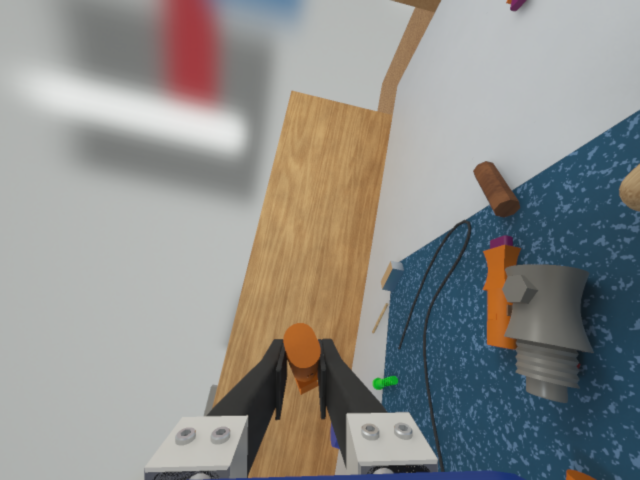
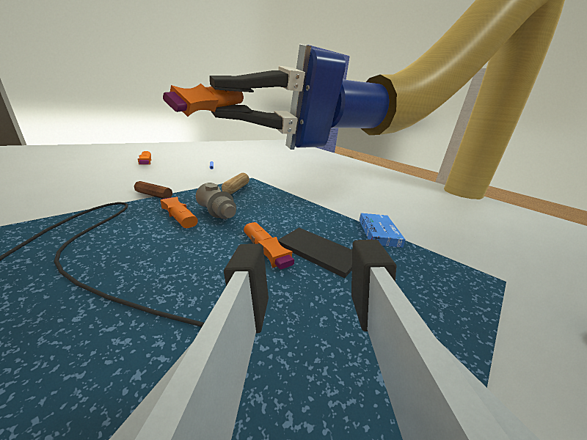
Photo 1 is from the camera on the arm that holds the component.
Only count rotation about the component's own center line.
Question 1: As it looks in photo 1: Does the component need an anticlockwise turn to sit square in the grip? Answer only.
no
